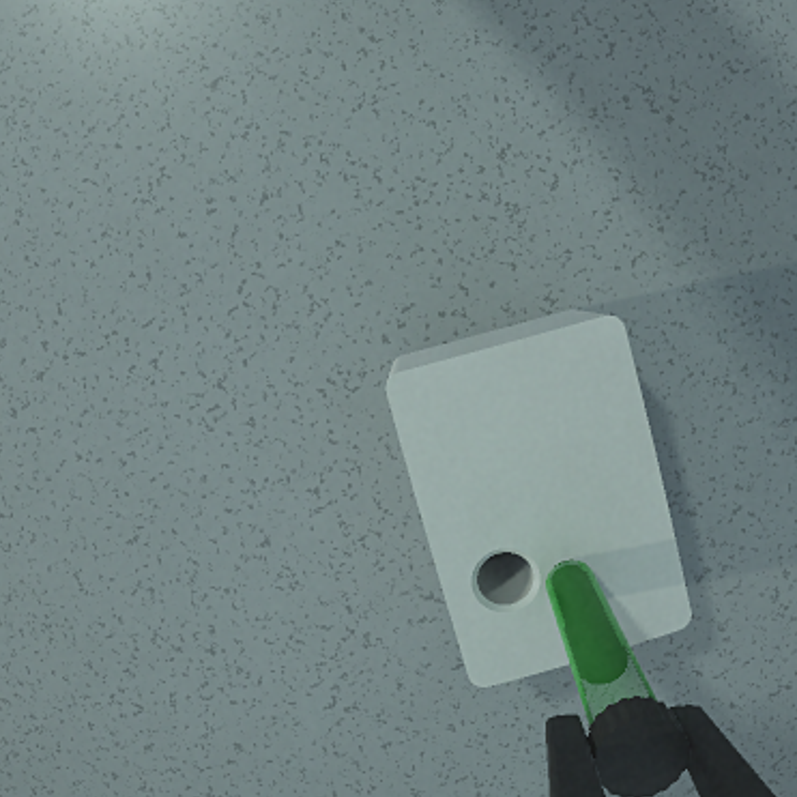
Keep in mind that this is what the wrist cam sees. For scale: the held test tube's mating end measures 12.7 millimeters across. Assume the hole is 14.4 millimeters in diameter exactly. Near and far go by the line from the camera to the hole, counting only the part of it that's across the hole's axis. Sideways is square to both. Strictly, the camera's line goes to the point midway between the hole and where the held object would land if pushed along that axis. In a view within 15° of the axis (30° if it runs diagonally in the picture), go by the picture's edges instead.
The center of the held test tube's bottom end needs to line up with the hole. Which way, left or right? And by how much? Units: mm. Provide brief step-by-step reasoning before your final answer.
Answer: Tip at (570, 582), hole at (506, 580)
Gap along the axis ≈ 0.4 mm
Pushed straight in, it lands at (569, 581)
Its miss has a component of 58.8 px right
Scale that way ≈ 3.96 px/mm
Offset = 58.8 / 3.96 = 14.8 mm
Final answer: 14.8 mm left
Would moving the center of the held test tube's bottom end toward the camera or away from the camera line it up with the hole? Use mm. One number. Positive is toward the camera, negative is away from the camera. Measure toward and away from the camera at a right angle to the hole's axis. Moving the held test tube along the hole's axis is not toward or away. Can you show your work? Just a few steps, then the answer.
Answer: Tip at (570, 582), hole at (506, 580)
Gap along the axis ≈ 0.4 mm
Pushed straight in, it lands at (569, 581)
Its miss has a component of 24.8 px away from the camera
Scale that way ≈ 3.62 px/mm
Offset = 24.8 / 3.62 = 6.9 mm
Final answer: 6.9
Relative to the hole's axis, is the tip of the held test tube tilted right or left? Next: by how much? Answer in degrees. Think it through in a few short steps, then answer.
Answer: Tip at (570, 582)
50 mm back along its center line: (602, 662)
If it were straight, that would be at (611, 662)
The difference has a component of 8.5 px left
At about 5.02 px/mm, that's 8.5 / 5.02 = 1.7 mm
Its back end leans asin(1.7 / 50) = 2° that way, so its tip points right
Final answer: 2° right
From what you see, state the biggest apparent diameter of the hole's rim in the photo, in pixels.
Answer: 57
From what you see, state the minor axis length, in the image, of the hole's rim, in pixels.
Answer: 52
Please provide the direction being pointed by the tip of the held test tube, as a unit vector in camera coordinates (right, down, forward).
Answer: [-0.01, 0.00, 1.00]
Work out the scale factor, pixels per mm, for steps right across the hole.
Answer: 4.0
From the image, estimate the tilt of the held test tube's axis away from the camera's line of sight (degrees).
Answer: 21
